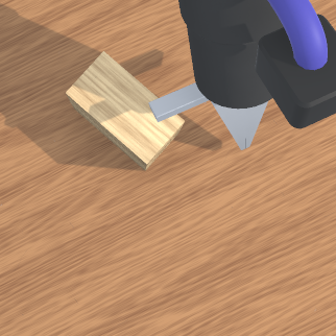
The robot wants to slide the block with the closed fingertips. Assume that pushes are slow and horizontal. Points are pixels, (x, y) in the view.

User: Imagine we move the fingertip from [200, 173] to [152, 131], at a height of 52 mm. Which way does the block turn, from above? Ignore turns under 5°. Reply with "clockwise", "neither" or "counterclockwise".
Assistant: neither
